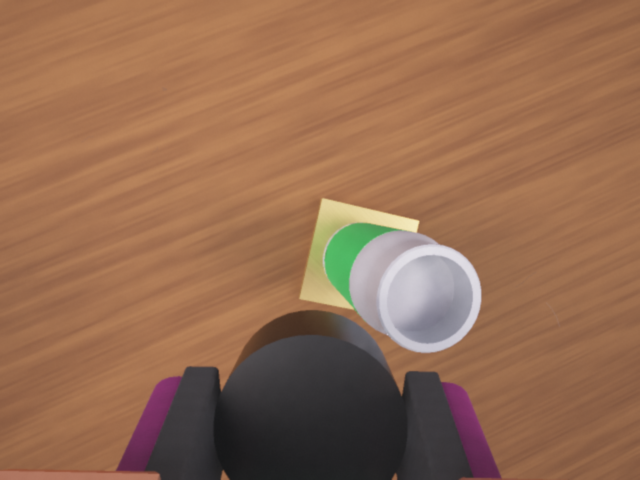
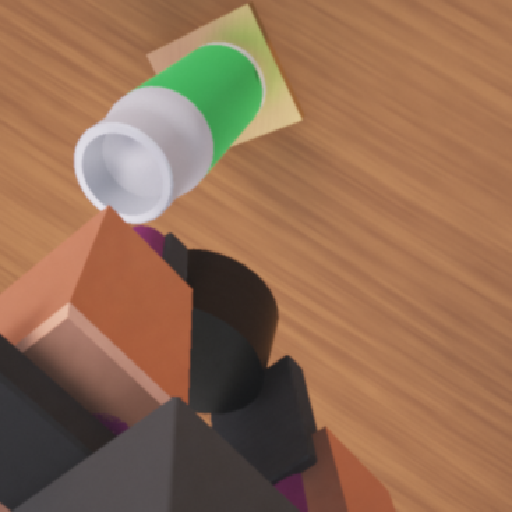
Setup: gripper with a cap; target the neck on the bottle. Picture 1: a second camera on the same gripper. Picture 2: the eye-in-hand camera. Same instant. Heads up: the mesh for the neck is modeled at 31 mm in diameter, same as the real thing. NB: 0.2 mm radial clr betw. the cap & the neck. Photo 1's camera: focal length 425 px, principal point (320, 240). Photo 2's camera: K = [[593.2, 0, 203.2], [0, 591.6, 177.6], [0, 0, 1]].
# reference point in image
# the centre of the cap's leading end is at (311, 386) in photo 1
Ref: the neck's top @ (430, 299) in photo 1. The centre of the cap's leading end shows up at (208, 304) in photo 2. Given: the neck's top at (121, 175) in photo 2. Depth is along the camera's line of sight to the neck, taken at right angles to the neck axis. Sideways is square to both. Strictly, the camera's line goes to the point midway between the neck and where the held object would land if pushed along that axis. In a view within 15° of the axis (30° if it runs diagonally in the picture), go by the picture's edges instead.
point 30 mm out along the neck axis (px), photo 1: (487, 332)
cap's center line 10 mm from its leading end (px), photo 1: (311, 408)
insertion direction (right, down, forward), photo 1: [-0.15, -0.09, 0.99]
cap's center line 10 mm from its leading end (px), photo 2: (196, 334)
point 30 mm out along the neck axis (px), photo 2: (60, 229)
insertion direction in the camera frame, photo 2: [0.36, -0.43, 0.83]
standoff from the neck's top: 22 mm
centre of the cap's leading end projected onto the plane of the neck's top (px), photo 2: (236, 255)
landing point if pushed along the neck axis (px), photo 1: (301, 351)
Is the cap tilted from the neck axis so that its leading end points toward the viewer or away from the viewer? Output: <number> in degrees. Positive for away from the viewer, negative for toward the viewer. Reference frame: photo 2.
-2
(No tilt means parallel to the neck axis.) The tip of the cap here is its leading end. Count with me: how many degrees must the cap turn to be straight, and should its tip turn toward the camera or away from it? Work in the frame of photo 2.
2 degrees, away from the camera.
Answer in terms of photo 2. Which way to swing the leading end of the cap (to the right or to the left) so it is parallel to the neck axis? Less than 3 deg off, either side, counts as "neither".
right
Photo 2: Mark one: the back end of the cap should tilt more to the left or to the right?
left
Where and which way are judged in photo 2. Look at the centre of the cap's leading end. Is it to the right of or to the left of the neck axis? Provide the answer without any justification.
right
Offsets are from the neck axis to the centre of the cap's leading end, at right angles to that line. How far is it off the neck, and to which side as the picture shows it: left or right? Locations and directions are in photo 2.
39 mm to the right
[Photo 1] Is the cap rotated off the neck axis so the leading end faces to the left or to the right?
right
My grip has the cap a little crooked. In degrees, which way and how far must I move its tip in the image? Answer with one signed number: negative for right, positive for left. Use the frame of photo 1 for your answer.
8°
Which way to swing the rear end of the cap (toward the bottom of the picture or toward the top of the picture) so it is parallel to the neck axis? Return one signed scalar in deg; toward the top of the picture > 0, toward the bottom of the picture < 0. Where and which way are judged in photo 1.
-1
